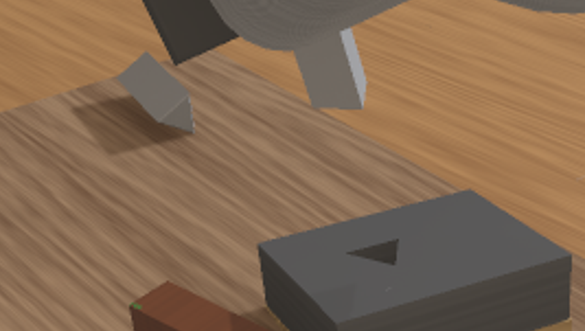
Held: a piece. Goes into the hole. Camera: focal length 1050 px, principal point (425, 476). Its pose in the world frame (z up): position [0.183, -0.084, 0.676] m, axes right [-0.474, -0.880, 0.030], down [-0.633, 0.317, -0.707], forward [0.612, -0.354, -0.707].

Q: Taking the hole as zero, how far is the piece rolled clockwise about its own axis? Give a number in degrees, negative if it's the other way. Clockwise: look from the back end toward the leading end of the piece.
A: 0

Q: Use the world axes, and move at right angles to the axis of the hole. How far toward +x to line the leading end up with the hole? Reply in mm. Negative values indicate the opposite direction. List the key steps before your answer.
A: Move to the right ≈ 5.2 mm, along [-0.40, -0.91, 0.06]
Move away from the viewer ≈ 9.5 mm, along [0.90, -0.40, -0.14]
x: 5.2 × -0.4 + 9.5 × 0.9 = 6.5 mm
Final answer: 6.5

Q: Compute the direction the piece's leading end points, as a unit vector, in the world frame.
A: [-0.16, -0.23, -0.96]

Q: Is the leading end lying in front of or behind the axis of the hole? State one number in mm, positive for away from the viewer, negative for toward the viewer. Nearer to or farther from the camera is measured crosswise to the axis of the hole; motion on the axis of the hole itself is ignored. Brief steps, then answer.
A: Leading end at (347, 100), hole at (379, 252)
Gap along the axis ≈ 45.5 mm
Pushed straight in, it lands at (362, 268)
Its miss has a component of 15.2 px toward the viewer
Scale that way ≈ 1.6 px/mm
Offset = 15.2 / 1.6 = 9.5 mm
Final answer: -9.5

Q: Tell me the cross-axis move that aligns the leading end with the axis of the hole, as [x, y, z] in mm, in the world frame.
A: [6.5, -8.6, -1.0]

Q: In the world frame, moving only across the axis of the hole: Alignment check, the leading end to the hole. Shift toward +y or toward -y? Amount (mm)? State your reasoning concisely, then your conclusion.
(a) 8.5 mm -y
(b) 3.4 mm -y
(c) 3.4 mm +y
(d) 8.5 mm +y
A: Move to the right ≈ 5.2 mm, along [-0.40, -0.91, 0.06]
Move away from the viewer ≈ 9.5 mm, along [0.90, -0.40, -0.14]
y: 5.2 × -0.91 + 9.5 × -0.4 = -8.5 mm
Final answer: a

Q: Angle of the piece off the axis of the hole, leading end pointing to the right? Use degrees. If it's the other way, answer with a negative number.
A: 12

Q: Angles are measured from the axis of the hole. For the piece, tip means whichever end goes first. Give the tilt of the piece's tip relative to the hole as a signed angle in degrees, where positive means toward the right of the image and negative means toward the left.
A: +12°

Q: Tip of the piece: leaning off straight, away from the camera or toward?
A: Away

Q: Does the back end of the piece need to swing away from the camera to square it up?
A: Yes
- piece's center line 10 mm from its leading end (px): (335, 61)
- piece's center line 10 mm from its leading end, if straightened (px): (344, 59)
